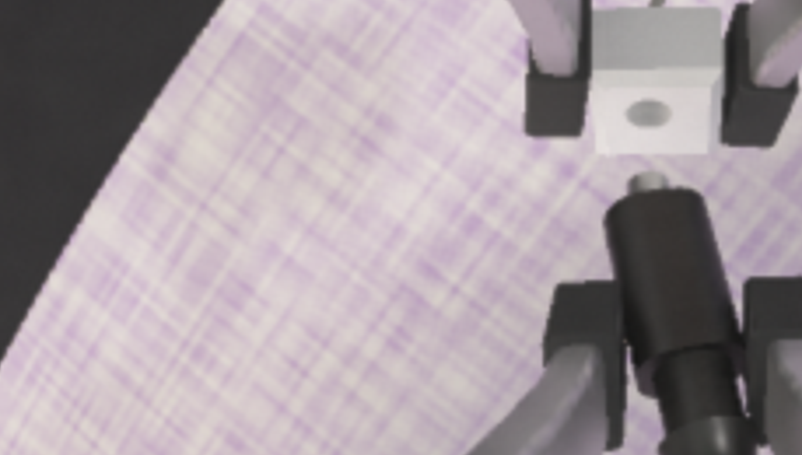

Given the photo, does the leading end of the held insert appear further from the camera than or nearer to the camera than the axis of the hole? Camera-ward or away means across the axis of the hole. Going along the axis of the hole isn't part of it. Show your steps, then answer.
Leading end at (646, 184), hole at (648, 114)
Gap along the axis ≈ 11.9 mm
Pushed straight in, it lands at (646, 127)
Its miss has a component of 12.6 px further from the camera
Scale that way ≈ 3.6 px/mm
Offset = 12.6 / 3.6 = 3.5 mm
Answer: further
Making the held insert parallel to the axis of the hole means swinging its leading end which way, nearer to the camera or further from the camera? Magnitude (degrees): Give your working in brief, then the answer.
If it were straight, the held insert would be seen about 56° from end-on
It's seen about 51° from end-on
Its back end leans 56 - 51 = 5° nearer to the camera, so its leading end points further from the camera
Answer: nearer, 5 degrees
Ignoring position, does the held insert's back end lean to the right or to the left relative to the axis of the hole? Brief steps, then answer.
Leading end at (646, 184)
30 mm back along its center line: (684, 337)
If it were straight, that would be at (648, 349)
The difference has a component of 35.6 px to the right
At about 6.66 px/mm, that's 35.6 / 6.66 = 5.3 mm
Its back end leans asin(5.3 / 30) = 10° that way, so its leading end points to the left
Answer: right
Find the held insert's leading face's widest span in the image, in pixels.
46 px
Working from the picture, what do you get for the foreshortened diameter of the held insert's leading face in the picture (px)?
28 px
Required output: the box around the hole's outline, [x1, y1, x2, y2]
[625, 99, 672, 128]
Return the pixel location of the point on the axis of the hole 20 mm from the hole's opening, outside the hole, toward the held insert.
(649, 214)
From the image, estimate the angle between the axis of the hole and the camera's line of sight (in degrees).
52 degrees
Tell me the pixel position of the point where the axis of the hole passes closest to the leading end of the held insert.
(649, 172)
